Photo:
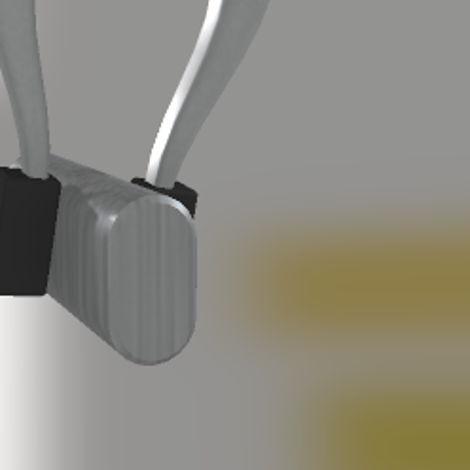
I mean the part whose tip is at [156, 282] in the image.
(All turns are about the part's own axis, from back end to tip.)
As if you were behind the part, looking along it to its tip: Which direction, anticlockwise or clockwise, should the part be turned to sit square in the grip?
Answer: anticlockwise
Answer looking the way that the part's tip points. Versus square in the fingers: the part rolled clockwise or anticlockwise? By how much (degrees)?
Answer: clockwise, 7.5°
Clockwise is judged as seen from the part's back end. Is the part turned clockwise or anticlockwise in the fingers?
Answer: clockwise
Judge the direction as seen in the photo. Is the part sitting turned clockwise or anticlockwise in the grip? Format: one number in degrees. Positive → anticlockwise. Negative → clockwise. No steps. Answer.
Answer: 7.5
